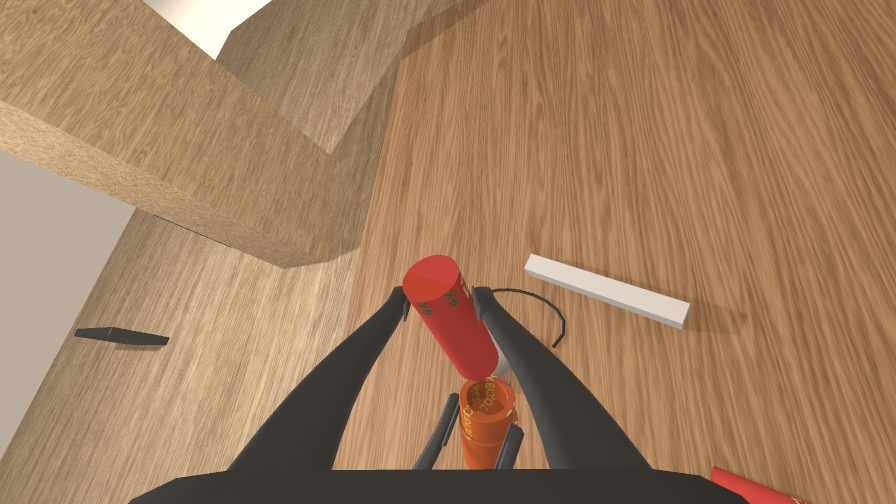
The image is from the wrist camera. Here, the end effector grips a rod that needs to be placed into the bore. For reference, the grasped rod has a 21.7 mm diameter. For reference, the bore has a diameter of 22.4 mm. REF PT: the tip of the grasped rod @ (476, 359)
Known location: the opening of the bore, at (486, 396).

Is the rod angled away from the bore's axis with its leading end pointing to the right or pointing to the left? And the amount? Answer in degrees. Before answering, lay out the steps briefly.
Leading end at (476, 359)
50 mm back along its center line: (442, 299)
If it were straight, that would be at (471, 275)
The difference has a component of 28.5 px to the left
At about 2.49 px/mm, that's 28.5 / 2.49 = 11.4 mm
Its rear end leans asin(11.4 / 50) = 13° that way, so its leading end points to the right
Answer: 13° right
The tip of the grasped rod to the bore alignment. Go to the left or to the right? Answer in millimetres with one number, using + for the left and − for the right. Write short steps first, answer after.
Leading end at (476, 359), bore at (486, 396)
Gap along the axis ≈ 33.0 mm
Pushed straight in, it lands at (479, 401)
Its miss has a component of 7.5 px to the left
Scale that way ≈ 1.86 px/mm
Offset = 7.5 / 1.86 = 4.0 mm
Answer: -4.0
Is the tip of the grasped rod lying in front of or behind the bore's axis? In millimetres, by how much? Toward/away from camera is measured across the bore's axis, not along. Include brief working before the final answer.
Leading end at (476, 359), bore at (486, 396)
Gap along the axis ≈ 33.0 mm
Pushed straight in, it lands at (479, 401)
Its miss has a component of 5.2 px toward the viewer
Scale that way ≈ 1.64 px/mm
Offset = 5.2 / 1.64 = 3.2 mm
Answer: 3.2 mm in front
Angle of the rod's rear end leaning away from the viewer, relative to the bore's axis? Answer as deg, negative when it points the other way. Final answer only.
-14
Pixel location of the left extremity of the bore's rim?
(466, 396)
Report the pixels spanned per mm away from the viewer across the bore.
1.6
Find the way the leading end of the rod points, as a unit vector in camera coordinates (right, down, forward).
[0.32, 0.67, 0.67]
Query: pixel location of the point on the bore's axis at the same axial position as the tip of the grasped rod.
(484, 353)
